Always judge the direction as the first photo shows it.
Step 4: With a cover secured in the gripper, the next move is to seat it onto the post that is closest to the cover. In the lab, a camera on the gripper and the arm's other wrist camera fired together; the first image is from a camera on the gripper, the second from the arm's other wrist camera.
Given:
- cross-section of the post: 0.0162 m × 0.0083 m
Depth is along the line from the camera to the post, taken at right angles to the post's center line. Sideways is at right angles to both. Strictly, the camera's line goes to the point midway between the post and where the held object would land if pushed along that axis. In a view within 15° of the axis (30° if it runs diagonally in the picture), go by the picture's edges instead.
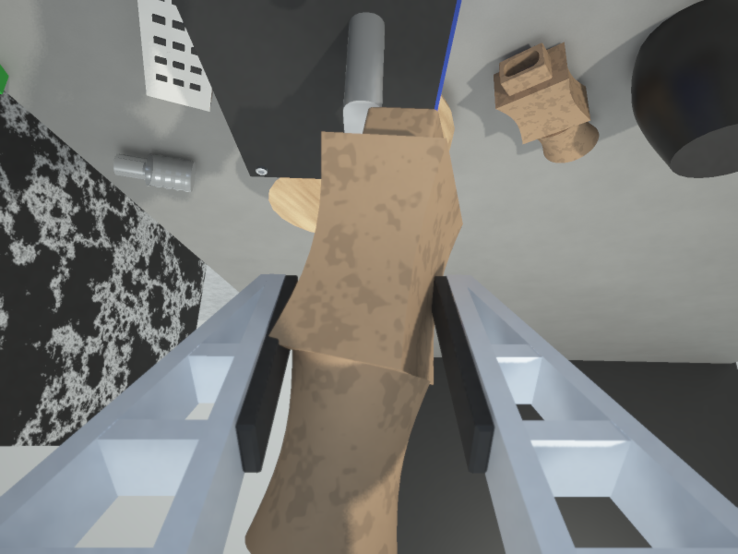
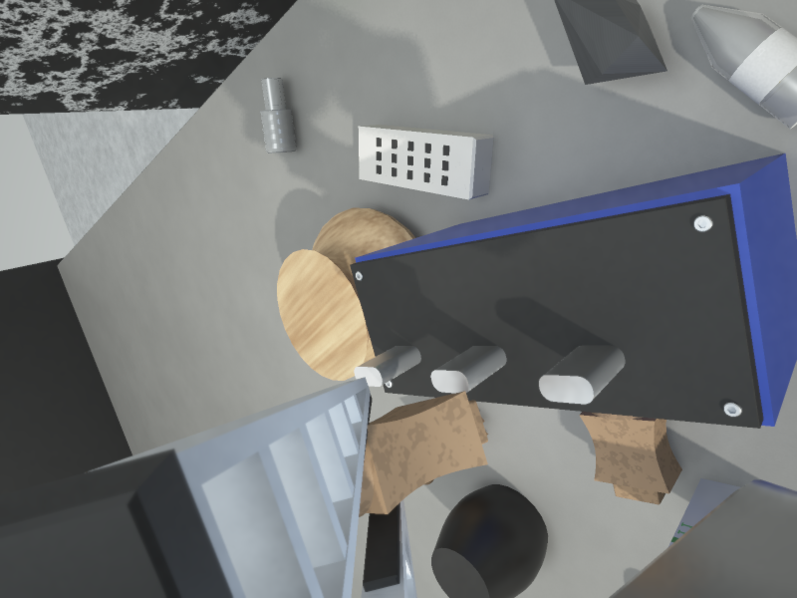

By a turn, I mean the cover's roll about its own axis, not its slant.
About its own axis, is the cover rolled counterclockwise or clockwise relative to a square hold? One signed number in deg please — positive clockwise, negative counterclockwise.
-16
